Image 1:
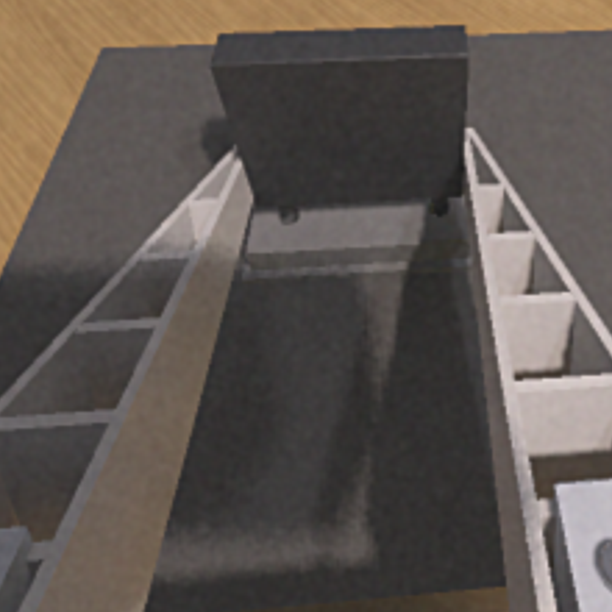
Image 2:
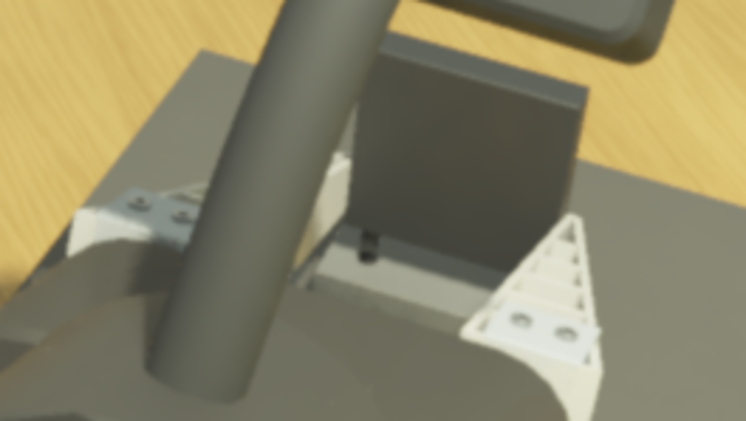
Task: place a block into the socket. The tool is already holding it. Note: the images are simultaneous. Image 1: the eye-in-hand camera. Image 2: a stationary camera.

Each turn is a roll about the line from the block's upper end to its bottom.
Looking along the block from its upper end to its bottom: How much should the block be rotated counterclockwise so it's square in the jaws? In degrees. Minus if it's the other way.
0
